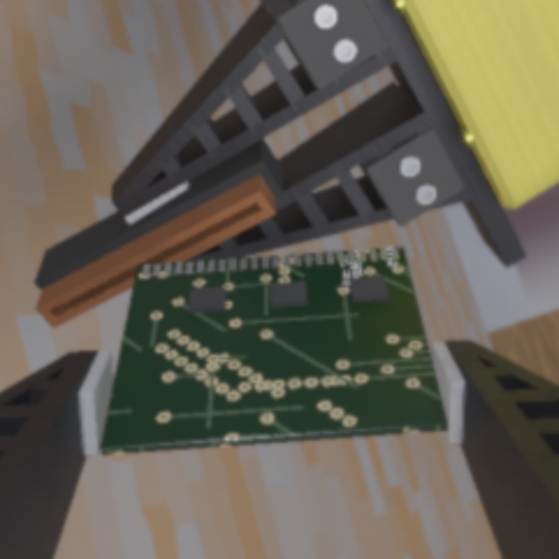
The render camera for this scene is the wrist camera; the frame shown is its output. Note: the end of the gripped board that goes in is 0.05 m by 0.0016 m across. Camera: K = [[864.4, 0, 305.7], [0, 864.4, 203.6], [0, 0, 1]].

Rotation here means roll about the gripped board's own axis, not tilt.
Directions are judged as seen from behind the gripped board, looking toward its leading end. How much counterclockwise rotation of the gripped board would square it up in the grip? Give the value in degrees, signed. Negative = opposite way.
-3
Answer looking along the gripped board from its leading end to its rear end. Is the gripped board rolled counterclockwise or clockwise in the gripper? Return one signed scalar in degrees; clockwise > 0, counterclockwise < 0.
3
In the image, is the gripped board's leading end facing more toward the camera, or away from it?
Away
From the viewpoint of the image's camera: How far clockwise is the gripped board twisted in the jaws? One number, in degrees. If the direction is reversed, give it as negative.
-3
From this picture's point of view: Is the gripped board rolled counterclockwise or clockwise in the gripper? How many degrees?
Counterclockwise, 3°
